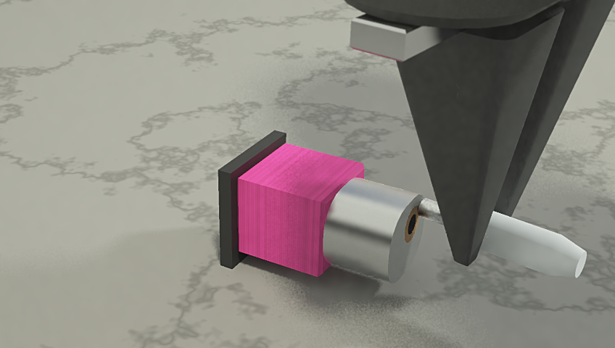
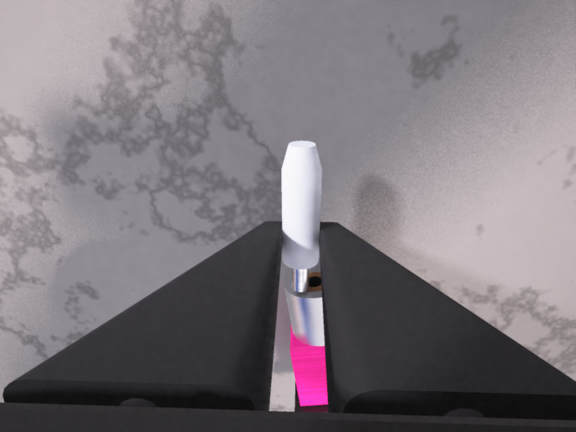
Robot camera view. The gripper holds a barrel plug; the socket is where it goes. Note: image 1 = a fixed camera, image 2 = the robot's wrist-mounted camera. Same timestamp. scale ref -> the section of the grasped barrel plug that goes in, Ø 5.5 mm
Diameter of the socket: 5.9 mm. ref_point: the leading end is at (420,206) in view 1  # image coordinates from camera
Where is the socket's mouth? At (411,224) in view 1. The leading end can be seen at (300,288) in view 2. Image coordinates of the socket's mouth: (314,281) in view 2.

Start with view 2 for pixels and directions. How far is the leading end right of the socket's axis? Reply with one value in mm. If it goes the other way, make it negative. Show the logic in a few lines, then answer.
Leading end at (300,288), socket at (314,281)
Gap along the axis ≈ 0.4 mm
Pushed straight in, it lands at (300,290)
Its miss has a component of 14.7 px left
Scale that way ≈ 3.11 px/mm
Offset = 14.7 / 3.11 = 4.7 mm
So: -4.7

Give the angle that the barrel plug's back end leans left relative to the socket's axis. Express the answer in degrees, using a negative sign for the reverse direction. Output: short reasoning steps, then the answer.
Leading end at (300,288)
30 mm back along its center line: (301,202)
If it were straight, that would be at (286,202)
The difference has a component of 15.2 px right
At about 3.54 px/mm, that's 15.2 / 3.54 = 4.3 mm
Its back end leans asin(4.3 / 30) = 8° that way, so its leading end points left
So: -8

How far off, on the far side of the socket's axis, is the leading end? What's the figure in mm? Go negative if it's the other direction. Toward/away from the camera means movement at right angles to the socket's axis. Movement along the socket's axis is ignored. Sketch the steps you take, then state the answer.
View 2: leading end at (300,288), socket at (314,281)
View 1: leading end at (420,206), socket at (411,224)
Let g be the gap along the axis, d the offset away from view 2's camera, and s the offset to the right in view 2
s ≈ -4.7 mm
In view 2 it looks -1.7 mm out along the axis: 0.81 g + 0.58 d + 0.01 s = -1.7
In view 1 it looks -5.5 mm across the axis (down is positive): 0.8 d + 0.6 s = -5.5
Solving: g = 0.4 mm, d = -3.4 mm
So: -3.4
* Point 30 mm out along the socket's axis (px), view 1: (517,254)
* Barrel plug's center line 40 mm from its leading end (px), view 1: (556,255)
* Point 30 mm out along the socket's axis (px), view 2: (301,197)
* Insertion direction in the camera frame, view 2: [0.15, 0.89, 0.42]
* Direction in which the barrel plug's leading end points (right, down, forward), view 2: [0.00, 0.90, 0.43]
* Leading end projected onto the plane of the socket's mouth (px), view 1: (419,205)

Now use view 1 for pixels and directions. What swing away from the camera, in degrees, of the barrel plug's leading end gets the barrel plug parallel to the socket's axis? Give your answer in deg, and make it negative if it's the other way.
-7

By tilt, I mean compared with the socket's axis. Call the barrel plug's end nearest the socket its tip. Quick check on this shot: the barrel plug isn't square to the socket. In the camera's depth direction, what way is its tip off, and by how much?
Away from the camera, 7°
